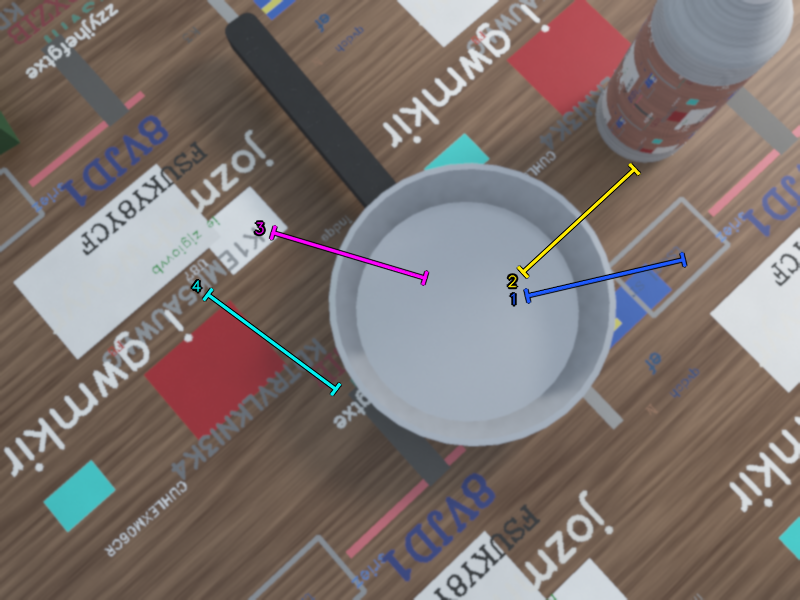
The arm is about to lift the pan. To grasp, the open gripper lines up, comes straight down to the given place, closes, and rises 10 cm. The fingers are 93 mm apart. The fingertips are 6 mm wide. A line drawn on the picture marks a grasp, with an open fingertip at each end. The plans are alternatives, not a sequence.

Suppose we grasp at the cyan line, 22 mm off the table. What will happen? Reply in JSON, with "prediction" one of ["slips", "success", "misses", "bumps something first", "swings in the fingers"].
{"prediction": "misses"}

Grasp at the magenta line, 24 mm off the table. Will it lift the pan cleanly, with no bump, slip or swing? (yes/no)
no
